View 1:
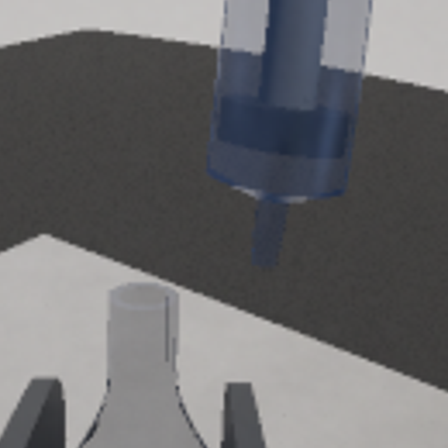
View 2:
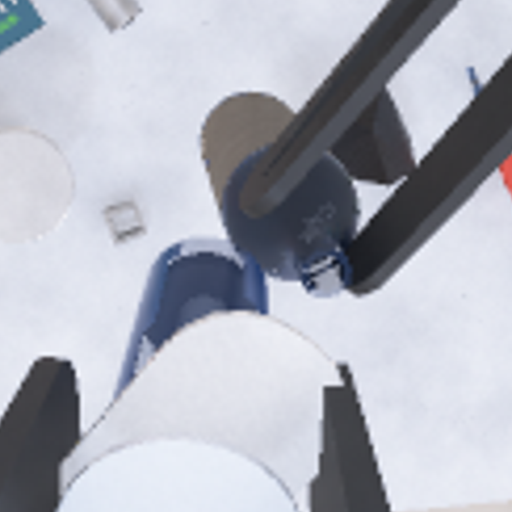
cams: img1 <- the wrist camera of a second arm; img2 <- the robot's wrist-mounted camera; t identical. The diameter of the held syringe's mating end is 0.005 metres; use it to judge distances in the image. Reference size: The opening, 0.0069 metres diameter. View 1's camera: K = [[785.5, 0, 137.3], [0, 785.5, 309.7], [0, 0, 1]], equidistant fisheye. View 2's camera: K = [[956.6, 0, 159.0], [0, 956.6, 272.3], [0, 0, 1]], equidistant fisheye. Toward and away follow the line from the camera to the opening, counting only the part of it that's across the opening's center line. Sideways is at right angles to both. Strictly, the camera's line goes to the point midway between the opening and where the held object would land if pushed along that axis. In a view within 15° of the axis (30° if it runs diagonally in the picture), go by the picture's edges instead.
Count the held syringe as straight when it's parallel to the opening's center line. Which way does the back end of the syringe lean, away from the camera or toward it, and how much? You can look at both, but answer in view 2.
Toward the camera, 3 degrees.
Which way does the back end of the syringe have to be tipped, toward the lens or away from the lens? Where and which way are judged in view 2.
Away from the lens
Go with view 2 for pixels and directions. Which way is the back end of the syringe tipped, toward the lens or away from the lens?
Toward the lens
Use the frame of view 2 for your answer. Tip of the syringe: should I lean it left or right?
Left.
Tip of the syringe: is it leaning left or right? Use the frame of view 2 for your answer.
Right.
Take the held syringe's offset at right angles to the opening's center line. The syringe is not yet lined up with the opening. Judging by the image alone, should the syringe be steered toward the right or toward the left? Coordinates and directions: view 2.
Toward the right
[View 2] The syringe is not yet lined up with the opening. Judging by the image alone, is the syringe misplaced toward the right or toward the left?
Toward the left
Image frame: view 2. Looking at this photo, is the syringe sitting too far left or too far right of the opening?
It's sitting too far left.
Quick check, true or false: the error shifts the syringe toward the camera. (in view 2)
True
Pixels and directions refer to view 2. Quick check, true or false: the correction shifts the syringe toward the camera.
False
